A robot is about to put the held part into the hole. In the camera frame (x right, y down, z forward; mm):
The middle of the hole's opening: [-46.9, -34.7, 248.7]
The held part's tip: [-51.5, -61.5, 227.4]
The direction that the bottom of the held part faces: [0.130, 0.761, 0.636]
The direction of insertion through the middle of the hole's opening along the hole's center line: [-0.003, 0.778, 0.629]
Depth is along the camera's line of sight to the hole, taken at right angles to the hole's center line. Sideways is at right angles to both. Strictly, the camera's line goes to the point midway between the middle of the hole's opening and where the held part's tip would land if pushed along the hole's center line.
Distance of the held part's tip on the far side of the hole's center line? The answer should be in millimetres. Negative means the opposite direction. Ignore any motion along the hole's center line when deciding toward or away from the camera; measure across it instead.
+1.4
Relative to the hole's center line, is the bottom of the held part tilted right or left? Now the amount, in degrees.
right, 8°
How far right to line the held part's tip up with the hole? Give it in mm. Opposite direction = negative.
+4.5
